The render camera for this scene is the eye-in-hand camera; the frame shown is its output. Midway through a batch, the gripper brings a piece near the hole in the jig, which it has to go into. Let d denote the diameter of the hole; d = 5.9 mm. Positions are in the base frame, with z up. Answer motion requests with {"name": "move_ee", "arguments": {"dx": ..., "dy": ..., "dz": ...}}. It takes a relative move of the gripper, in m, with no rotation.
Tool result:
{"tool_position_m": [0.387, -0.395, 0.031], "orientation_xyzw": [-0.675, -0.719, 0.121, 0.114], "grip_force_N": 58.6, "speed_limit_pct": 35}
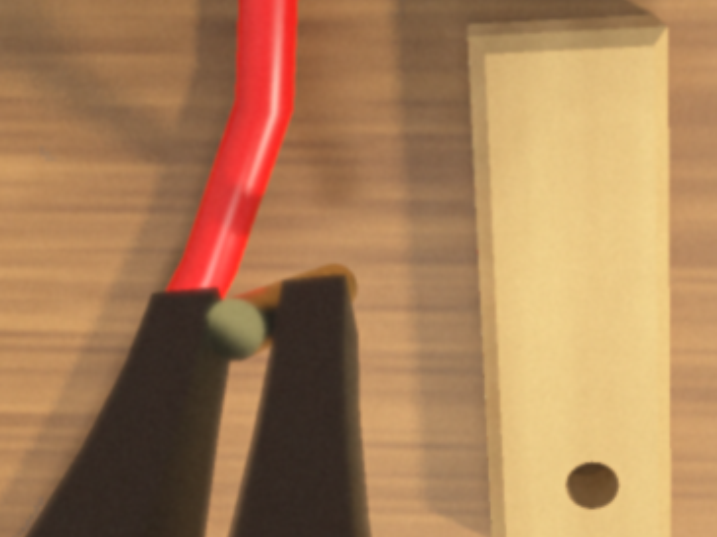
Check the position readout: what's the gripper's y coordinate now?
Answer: -0.395
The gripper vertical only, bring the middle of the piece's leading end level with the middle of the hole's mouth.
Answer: {"name": "move_ee", "arguments": {"dx": 0.000, "dy": 0.000, "dz": -0.002}}
